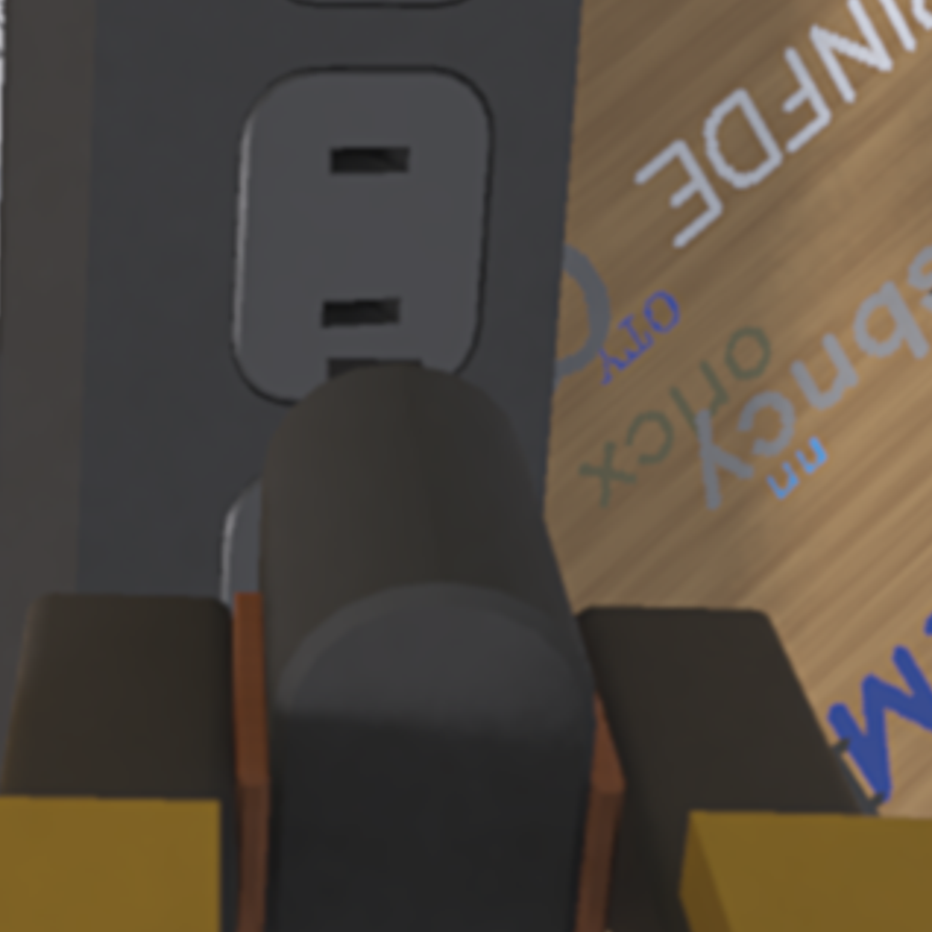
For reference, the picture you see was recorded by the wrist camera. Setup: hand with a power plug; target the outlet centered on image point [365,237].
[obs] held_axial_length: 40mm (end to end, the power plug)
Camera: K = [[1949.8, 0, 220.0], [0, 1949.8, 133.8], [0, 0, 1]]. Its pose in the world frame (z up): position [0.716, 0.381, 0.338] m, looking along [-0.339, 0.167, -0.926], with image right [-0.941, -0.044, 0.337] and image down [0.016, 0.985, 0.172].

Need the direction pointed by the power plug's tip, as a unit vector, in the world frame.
[-0.33, -0.17, -0.93]

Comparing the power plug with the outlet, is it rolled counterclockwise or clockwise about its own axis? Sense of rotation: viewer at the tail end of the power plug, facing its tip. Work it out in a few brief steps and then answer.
Across its tip, its midline runs from (321, 449) to (414, 452)
Matched to the outlet, that would run from (321, 447) to (414, 454)
So it's rolled about 3° counterclockwise
Answer: counterclockwise

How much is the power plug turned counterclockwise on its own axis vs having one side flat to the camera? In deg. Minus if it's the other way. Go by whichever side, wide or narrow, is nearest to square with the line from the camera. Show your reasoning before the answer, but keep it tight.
Across its tip, its midline runs from (321, 449) to (414, 452)
Square to the camera, that would run from (321, 457) to (414, 444)
So it's rolled about 10° clockwise
Answer: -10

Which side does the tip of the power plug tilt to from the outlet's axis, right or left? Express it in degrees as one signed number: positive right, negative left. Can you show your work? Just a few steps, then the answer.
Tip at (368, 451)
30 mm back along its center line: (408, 726)
If it were straight, that would be at (597, 632)
The difference has a component of 170.6 px left
At about 17.09 px/mm, that's 170.6 / 17.09 = 10.0 mm
Its tail end leans asin(10.0 / 30) = 19° that way, so its tip points right
Answer: 19

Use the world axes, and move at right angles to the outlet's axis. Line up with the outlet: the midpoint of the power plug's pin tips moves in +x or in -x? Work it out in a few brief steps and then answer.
Move right ≈ 11.6 mm, along [-1.00, -0.05, 0.00]
Move down in the image ≈ -7.8 mm, along [-0.05, 1.00, 0.00]
x: 11.6 × -1.0 + -7.8 × -0.05 = -11.2 mm
Answer: -x

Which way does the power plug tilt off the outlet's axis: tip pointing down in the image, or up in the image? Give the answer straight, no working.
up

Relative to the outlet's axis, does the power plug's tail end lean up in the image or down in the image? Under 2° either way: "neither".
down

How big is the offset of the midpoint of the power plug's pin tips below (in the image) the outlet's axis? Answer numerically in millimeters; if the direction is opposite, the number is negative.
7.8

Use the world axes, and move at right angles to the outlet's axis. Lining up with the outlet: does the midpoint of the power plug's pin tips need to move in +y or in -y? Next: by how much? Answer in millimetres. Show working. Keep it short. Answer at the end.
Move right ≈ 11.6 mm, along [-1.00, -0.05, 0.00]
Move down in the image ≈ -7.8 mm, along [-0.05, 1.00, 0.00]
y: 11.6 × -0.05 + -7.8 × 1.0 = -8.4 mm
Answer: -y, 8.4 mm

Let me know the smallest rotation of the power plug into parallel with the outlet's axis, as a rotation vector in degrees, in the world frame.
[10, -19, 0]
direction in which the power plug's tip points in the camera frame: [0.00, -0.33, 0.94]
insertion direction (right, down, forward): [-0.34, -0.17, 0.93]
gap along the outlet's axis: 26.9 mm
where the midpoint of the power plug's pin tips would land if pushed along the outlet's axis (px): (231, 343)
